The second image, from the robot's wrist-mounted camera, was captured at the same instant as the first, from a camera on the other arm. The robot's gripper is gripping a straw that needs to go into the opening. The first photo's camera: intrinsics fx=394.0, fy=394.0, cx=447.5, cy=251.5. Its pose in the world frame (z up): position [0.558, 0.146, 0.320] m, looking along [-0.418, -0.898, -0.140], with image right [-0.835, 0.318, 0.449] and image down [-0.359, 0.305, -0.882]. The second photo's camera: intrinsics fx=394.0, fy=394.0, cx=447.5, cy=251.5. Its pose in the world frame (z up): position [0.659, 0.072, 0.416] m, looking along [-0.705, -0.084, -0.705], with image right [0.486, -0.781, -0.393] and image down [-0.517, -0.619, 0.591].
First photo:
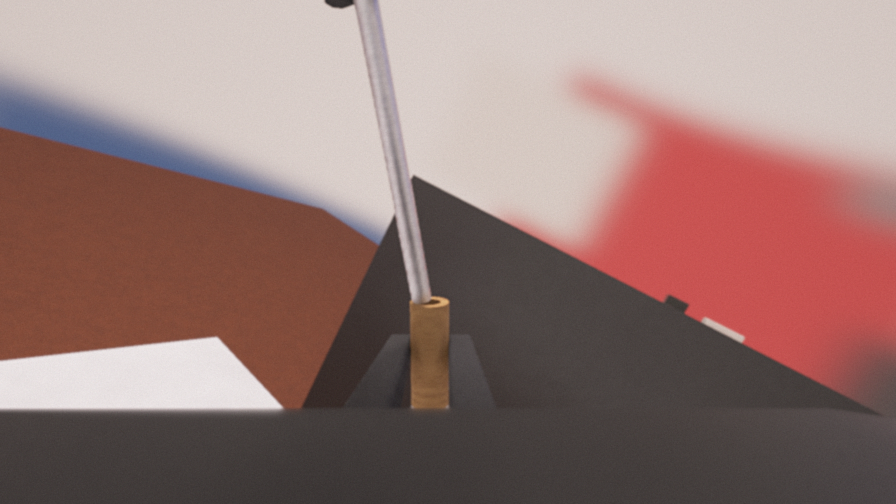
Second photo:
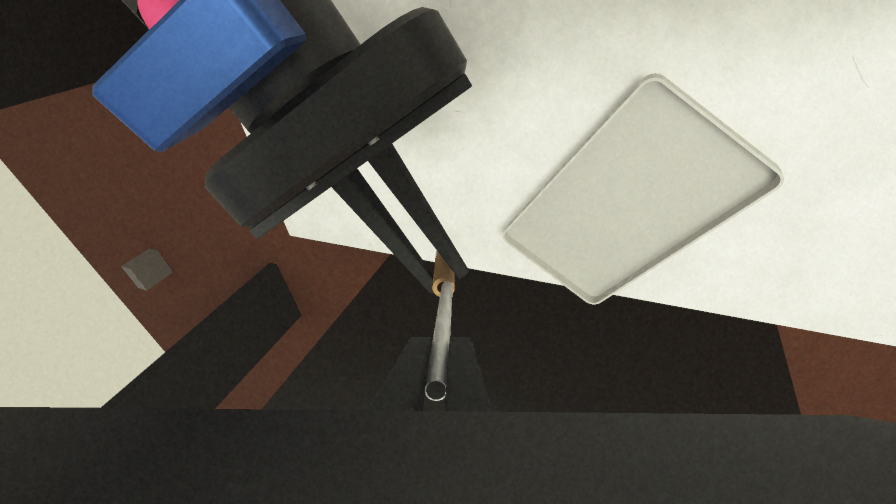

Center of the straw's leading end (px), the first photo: (421, 298)
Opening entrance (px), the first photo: (429, 301)
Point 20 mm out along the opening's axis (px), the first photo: (428, 233)
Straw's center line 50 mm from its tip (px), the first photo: (388, 118)
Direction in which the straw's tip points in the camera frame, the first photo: [0.14, 0.92, 0.36]
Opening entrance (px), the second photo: (443, 287)
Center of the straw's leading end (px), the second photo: (447, 286)
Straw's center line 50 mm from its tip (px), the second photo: (443, 320)
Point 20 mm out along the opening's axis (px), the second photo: (442, 310)
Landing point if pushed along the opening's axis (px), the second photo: (447, 285)
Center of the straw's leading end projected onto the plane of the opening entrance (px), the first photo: (421, 301)

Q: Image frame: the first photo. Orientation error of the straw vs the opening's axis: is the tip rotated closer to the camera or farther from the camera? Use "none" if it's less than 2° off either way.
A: Farther

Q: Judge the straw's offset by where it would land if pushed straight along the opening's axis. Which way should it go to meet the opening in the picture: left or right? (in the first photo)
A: Right

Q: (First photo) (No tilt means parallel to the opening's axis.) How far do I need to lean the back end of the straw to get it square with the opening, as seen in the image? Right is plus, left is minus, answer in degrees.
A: 9°

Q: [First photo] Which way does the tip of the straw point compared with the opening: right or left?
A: Right
